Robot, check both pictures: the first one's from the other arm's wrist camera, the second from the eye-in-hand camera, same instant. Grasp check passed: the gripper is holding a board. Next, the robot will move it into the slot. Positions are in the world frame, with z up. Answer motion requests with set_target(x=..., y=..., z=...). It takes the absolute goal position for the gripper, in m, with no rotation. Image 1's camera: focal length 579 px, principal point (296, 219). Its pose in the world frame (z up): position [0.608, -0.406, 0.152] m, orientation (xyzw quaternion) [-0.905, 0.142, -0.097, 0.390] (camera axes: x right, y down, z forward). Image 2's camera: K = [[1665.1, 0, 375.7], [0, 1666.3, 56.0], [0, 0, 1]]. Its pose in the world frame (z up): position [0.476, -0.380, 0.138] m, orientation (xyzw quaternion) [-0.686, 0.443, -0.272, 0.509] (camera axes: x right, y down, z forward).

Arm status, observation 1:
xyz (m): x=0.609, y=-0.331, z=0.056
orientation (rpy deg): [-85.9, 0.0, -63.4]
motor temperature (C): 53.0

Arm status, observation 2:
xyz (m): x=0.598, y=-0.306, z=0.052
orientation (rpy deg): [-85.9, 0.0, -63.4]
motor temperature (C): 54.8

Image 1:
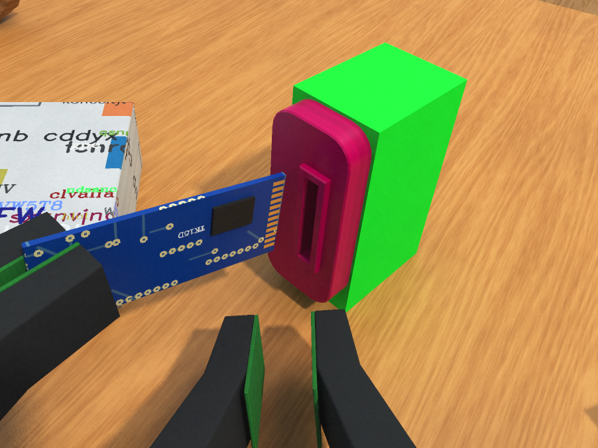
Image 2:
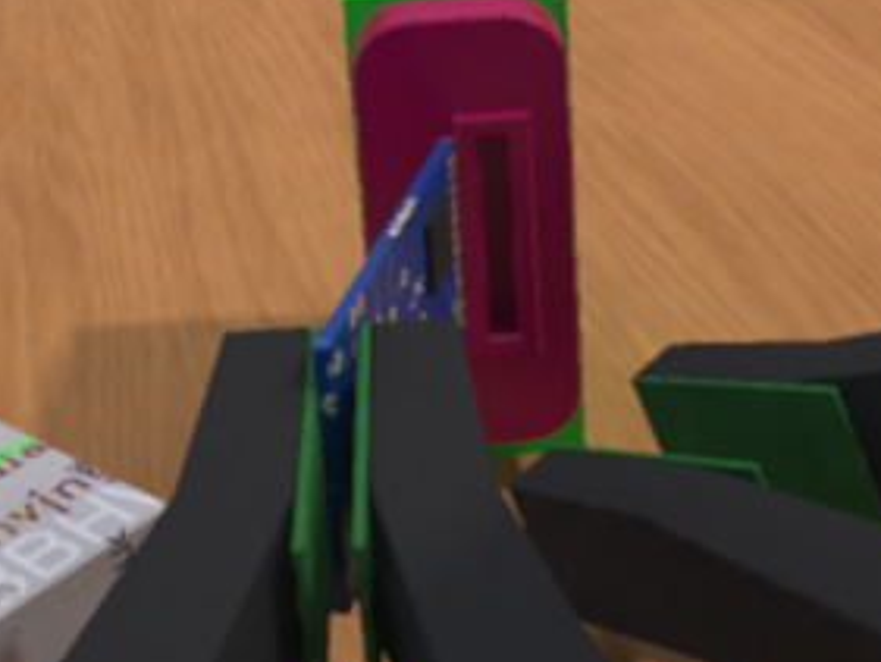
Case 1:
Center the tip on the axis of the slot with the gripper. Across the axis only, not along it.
set_target(x=0.601, y=-0.311, z=0.049)

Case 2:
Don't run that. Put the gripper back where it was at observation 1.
set_target(x=0.609, y=-0.331, z=0.056)
